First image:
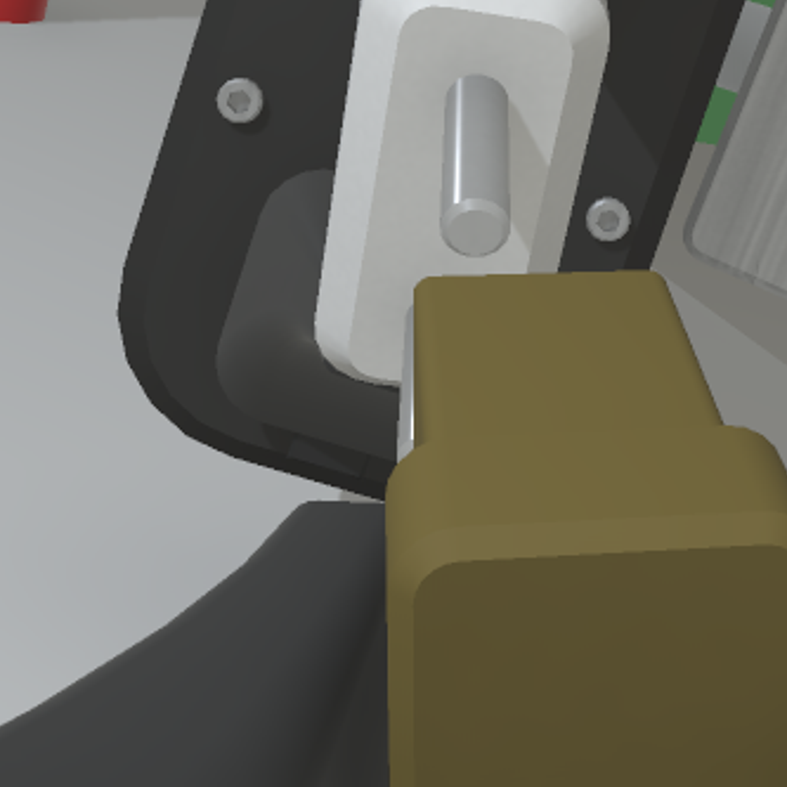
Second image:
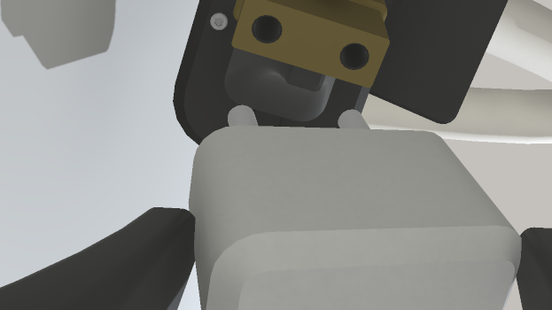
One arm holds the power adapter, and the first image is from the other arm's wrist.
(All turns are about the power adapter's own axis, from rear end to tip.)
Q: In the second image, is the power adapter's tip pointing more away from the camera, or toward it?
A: away
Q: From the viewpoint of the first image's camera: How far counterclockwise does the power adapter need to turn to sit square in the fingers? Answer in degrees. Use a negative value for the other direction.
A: -10
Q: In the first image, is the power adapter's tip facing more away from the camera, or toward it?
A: toward
